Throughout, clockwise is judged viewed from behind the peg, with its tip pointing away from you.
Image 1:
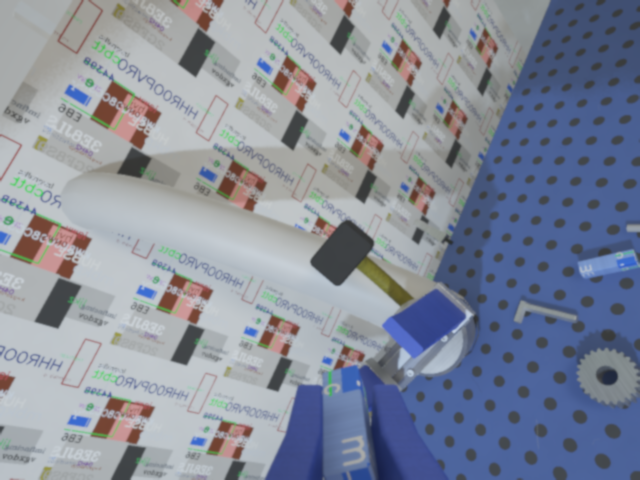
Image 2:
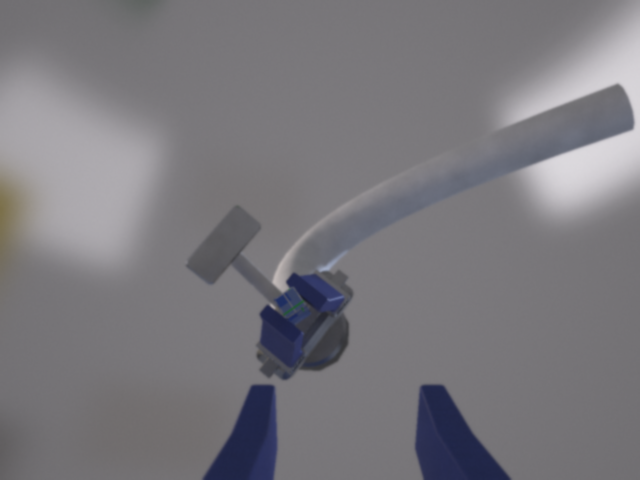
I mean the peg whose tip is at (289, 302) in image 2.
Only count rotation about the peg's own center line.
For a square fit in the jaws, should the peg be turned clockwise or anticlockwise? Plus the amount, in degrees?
17° clockwise
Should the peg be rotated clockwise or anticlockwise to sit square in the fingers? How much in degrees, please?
17° clockwise
